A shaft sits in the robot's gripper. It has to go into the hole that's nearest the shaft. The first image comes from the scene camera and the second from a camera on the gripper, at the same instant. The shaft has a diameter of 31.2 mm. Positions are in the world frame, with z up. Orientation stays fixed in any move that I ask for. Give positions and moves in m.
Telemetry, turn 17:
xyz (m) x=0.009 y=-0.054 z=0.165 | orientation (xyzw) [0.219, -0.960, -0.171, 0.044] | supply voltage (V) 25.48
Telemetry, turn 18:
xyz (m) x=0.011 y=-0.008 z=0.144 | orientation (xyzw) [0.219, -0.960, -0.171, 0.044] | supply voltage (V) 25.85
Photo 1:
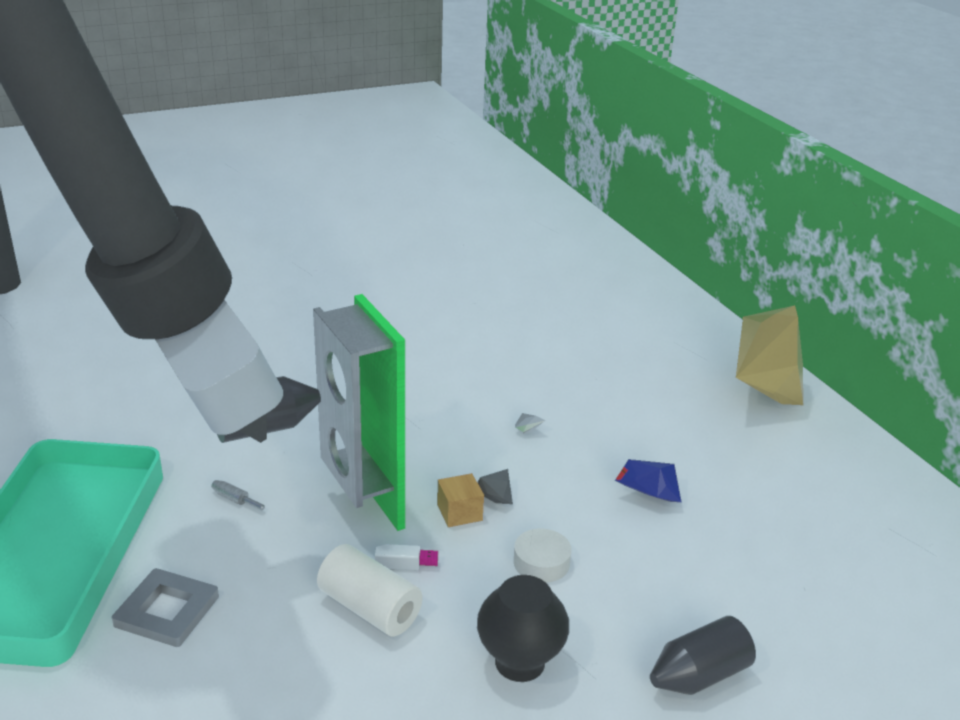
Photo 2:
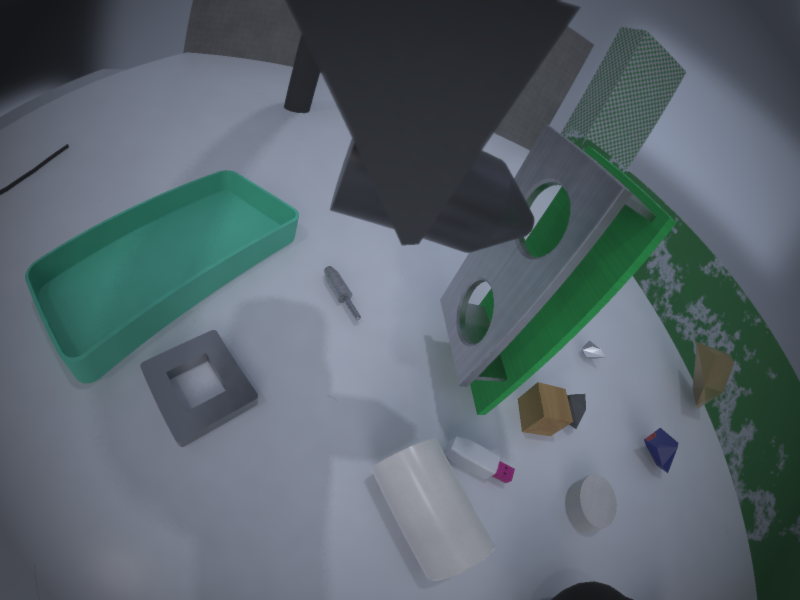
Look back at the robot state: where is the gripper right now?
x=0.011 y=-0.008 z=0.144
